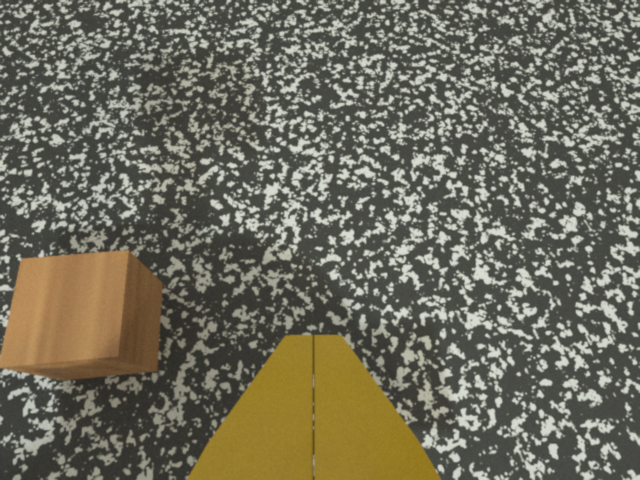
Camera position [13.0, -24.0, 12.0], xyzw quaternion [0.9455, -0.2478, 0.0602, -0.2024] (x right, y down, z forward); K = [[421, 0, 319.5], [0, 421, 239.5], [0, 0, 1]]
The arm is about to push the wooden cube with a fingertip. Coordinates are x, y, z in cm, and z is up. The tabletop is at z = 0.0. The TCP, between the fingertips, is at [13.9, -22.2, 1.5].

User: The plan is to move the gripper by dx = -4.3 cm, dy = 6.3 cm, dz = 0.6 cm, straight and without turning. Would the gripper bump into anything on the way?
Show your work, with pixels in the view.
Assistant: Path of the gripper's tip: [313, 342] to [54, 207]
Height above the table: 1.5 cm to 2.2 cm
After 3.7 cm, a finger hits the wooden cube at [121, 313].
Answer: Yes
